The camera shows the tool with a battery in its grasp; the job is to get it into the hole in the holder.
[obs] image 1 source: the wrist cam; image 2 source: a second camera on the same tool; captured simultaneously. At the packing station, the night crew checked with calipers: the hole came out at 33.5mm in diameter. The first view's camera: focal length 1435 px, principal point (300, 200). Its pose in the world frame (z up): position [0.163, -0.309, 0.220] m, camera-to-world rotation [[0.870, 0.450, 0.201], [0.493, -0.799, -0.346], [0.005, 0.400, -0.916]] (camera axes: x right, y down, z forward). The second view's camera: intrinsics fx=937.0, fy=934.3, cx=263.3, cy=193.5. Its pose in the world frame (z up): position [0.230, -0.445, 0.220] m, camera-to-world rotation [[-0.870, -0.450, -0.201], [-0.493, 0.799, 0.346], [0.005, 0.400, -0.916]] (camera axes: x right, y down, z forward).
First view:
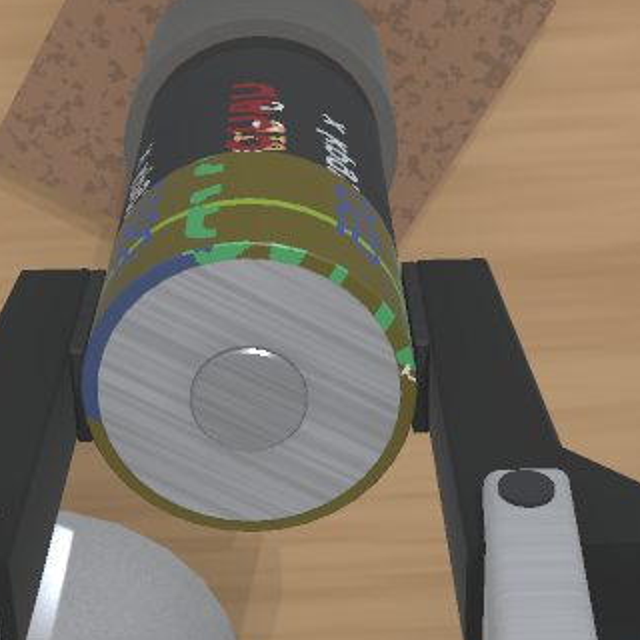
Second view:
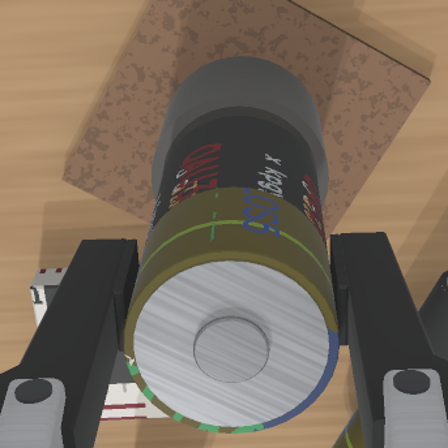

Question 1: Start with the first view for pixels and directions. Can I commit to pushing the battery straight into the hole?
Yes. It's lined up and straight, so guide it straight in.
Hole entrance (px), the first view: (261, 151)
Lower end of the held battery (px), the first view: (260, 162)
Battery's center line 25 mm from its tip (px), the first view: (256, 239)
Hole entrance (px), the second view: (240, 179)
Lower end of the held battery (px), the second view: (239, 188)
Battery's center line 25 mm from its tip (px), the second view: (237, 241)
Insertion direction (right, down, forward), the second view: [0.00, -0.40, 0.92]
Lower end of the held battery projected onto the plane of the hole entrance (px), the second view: (240, 180)
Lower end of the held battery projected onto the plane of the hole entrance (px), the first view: (260, 150)
